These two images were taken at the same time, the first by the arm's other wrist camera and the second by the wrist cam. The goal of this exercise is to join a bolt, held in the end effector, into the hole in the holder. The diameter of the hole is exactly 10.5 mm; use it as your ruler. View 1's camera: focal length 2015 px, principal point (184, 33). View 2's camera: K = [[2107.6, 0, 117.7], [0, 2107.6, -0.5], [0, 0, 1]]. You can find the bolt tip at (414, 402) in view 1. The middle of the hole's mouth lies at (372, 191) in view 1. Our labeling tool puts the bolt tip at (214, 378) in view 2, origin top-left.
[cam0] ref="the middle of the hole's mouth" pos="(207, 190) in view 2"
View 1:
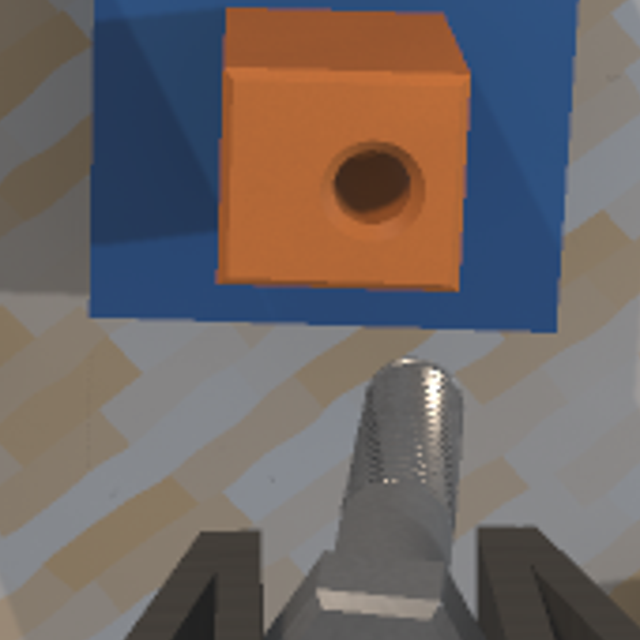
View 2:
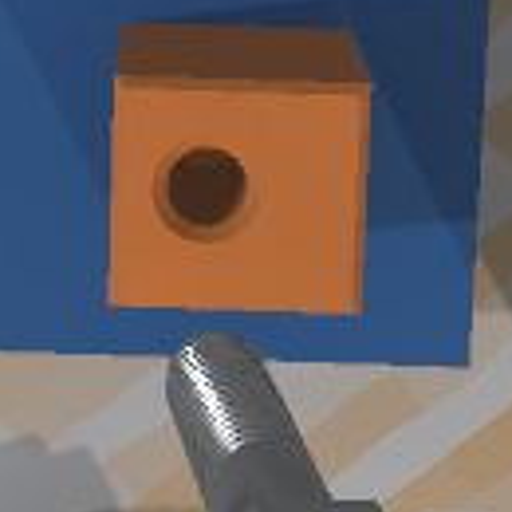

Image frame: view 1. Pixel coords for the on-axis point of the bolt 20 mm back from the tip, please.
(402, 489)
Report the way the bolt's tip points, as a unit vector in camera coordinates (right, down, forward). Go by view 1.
[0.17, -0.22, 0.96]
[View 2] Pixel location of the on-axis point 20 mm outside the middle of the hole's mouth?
(208, 232)
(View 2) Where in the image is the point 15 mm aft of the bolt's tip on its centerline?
(238, 436)
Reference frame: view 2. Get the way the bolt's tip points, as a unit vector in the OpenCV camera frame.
[-0.10, -0.16, 0.98]
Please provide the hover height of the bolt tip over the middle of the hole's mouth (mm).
71
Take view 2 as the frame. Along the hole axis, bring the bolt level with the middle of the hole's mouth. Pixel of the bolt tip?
(207, 189)
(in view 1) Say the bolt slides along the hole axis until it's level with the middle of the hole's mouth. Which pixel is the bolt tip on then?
(372, 191)
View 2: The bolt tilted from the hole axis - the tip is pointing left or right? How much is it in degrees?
8° left
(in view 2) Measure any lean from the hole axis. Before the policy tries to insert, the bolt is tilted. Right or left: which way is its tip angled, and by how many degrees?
Left, 8 degrees
